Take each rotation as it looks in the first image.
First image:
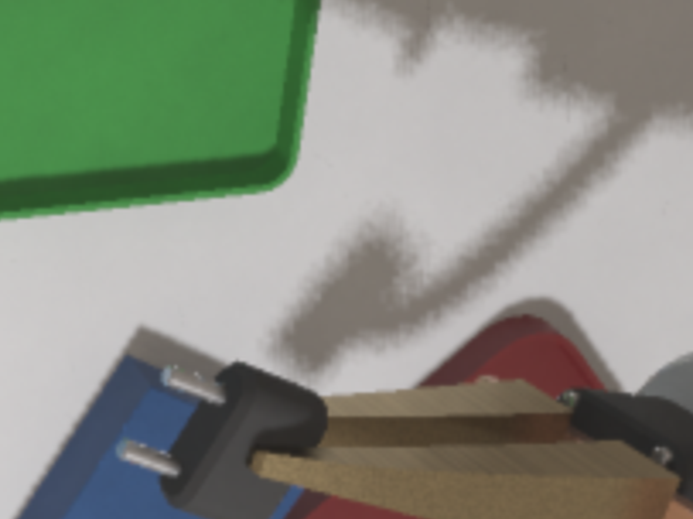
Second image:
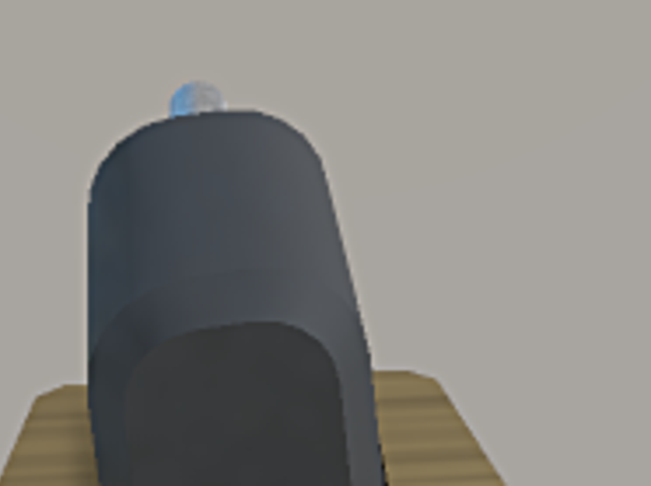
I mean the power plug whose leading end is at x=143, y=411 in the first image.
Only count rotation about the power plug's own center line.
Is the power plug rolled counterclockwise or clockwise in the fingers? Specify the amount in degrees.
7° clockwise
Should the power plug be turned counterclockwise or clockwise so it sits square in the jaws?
Counterclockwise
